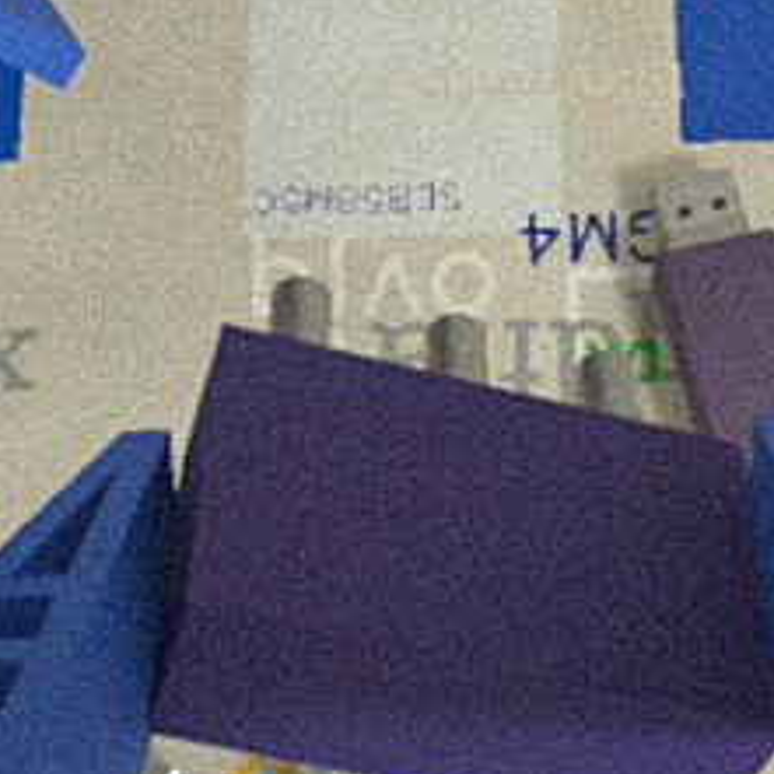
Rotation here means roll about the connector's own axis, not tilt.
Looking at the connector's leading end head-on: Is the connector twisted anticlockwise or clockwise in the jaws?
anticlockwise

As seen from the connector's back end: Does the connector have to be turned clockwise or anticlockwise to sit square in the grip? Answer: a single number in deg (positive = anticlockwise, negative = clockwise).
19

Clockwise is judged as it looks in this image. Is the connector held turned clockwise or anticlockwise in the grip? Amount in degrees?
clockwise, 19°

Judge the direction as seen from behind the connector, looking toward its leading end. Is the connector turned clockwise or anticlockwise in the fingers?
clockwise
